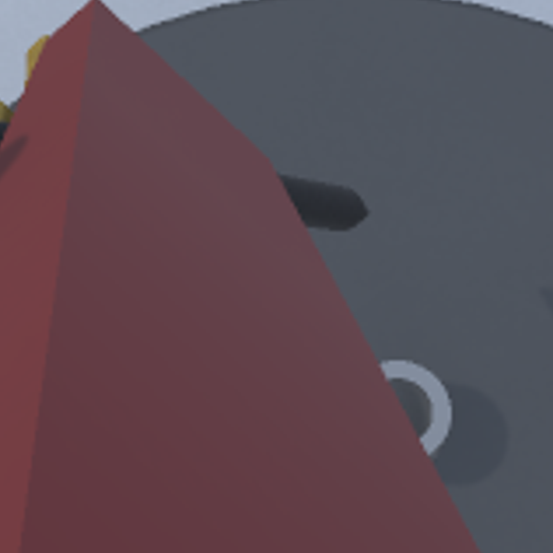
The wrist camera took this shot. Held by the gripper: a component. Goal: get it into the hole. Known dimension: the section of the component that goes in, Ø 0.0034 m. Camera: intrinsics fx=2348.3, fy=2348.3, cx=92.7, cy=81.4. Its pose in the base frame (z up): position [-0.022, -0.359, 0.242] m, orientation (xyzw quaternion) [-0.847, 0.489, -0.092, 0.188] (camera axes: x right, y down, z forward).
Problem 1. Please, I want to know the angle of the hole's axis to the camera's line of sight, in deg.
17
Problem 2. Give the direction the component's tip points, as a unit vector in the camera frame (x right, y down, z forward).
[0.47, 0.11, 0.88]
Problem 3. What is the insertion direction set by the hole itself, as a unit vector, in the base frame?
[0.00, 0.00, -1.00]
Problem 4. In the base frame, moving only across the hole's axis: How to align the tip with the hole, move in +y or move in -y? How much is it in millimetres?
9 mm -y
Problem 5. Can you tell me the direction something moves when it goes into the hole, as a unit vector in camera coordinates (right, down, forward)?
[0.03, 0.41, 0.91]
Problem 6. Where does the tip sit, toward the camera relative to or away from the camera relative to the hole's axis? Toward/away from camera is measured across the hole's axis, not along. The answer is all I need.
away
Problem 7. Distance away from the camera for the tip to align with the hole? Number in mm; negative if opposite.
-12
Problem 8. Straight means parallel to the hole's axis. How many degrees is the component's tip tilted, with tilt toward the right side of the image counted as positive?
21°
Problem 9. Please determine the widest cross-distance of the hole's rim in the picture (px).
69
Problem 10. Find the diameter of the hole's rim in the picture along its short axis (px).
65
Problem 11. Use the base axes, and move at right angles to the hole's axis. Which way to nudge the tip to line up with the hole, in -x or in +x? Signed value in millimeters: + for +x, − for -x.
-10
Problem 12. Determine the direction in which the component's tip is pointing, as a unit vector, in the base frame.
[0.45, -0.25, -0.86]
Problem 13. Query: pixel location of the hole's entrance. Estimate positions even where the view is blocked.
x=398, y=411
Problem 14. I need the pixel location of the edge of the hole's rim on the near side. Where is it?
x=390, y=443
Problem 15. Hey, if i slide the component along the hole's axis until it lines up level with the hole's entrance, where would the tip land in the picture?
x=358, y=249
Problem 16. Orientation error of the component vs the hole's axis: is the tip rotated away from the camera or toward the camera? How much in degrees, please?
24° away
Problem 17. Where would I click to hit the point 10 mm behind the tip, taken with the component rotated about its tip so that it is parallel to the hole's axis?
x=377, y=164
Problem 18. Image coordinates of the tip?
x=366, y=213
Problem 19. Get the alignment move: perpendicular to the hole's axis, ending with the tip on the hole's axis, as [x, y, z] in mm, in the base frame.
[-10.4, -9.0, 0.0]
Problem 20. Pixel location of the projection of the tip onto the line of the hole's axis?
x=408, y=380
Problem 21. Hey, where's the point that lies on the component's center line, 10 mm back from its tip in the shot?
x=317, y=204
